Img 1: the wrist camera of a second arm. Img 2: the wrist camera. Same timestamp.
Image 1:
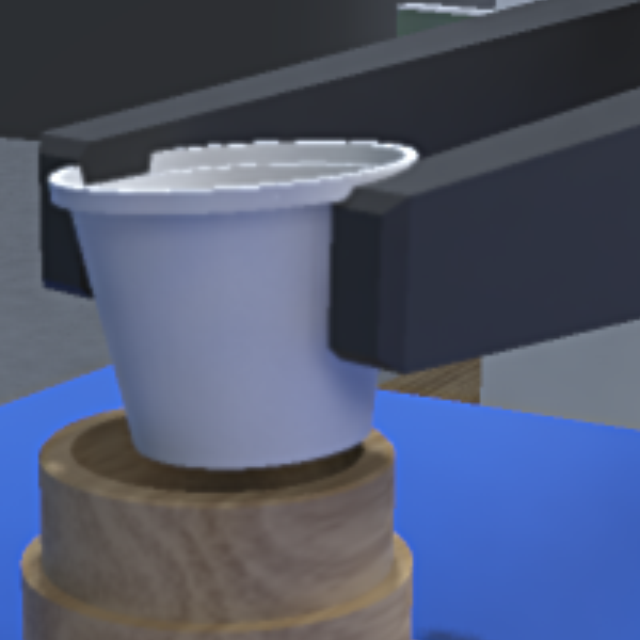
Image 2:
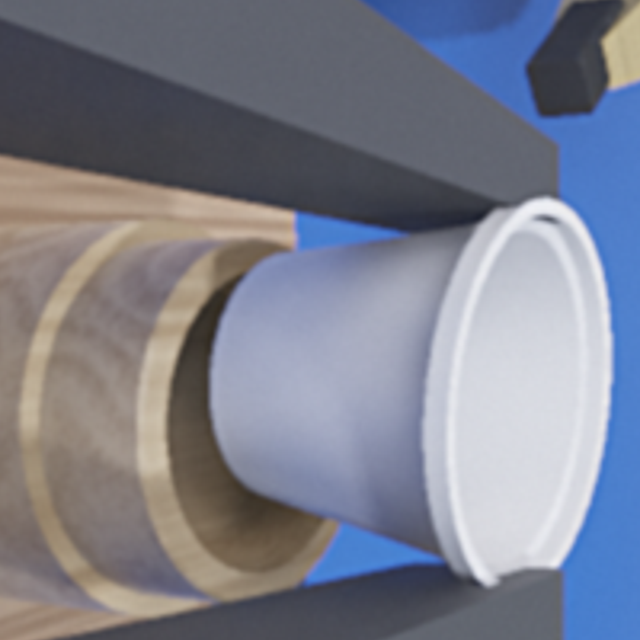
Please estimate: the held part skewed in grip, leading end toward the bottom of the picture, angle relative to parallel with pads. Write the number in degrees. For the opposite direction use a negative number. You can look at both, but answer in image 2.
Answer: -6

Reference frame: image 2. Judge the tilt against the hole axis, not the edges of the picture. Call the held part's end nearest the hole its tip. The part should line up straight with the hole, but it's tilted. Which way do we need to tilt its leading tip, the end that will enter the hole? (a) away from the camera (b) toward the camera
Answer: a

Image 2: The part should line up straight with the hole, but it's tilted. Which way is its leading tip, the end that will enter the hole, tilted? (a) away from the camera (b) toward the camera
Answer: b

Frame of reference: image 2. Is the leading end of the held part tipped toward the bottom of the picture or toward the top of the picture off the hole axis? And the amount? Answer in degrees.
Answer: 4 degrees up

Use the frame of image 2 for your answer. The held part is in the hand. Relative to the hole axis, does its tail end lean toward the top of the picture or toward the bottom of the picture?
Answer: Down

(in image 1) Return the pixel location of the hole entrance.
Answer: (217, 445)

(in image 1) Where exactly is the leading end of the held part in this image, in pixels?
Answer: (252, 433)

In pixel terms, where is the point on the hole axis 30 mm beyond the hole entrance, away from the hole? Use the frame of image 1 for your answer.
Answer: (217, 140)

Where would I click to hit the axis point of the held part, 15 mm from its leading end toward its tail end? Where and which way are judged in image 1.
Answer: (242, 280)

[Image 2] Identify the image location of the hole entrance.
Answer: (267, 421)

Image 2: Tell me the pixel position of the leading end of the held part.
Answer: (286, 374)

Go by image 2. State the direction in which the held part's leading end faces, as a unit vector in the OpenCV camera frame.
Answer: [-0.91, -0.10, 0.41]

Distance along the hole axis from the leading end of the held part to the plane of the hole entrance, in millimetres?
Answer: 2.2 mm

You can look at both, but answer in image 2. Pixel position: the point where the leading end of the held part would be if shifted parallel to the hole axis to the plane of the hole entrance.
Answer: (267, 374)

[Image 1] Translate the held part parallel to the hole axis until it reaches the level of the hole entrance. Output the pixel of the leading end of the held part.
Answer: (252, 454)
